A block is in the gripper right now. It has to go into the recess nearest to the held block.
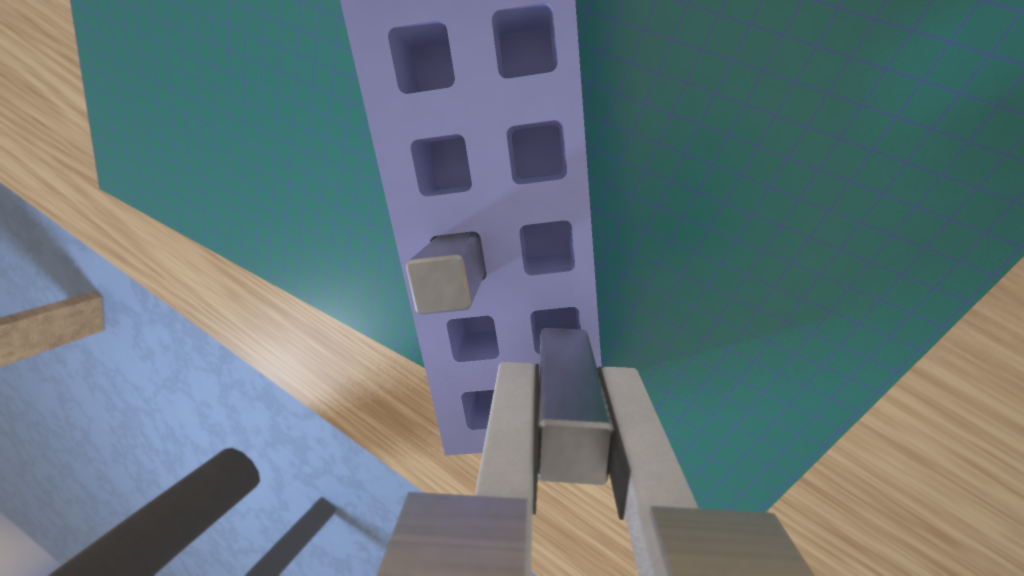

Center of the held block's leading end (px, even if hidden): (563, 349)
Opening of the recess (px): (556, 331)
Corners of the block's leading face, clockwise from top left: (543, 329), (585, 331), (582, 369), (541, 367)
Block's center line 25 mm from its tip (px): (566, 384)
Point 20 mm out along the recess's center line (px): (559, 357)
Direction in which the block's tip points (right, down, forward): [0.06, -0.28, 0.96]
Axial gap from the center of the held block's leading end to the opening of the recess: 7 mm
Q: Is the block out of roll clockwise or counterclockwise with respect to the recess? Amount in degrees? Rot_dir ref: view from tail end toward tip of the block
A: 9° clockwise
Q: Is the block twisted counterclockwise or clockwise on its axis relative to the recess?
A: Clockwise
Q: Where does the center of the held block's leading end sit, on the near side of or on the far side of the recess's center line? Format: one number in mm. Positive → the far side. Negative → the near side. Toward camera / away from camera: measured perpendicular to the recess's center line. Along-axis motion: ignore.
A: 4
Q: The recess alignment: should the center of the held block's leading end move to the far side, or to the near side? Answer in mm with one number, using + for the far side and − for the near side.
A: -4
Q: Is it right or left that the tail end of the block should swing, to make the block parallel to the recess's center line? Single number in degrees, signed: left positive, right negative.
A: 0
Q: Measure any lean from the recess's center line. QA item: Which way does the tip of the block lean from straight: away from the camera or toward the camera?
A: The tip leans 3° away from the camera.
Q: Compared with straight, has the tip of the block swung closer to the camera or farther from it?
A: farther
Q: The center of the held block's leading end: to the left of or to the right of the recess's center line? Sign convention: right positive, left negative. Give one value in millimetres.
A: 2
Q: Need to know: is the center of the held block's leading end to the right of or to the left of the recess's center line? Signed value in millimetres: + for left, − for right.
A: -2
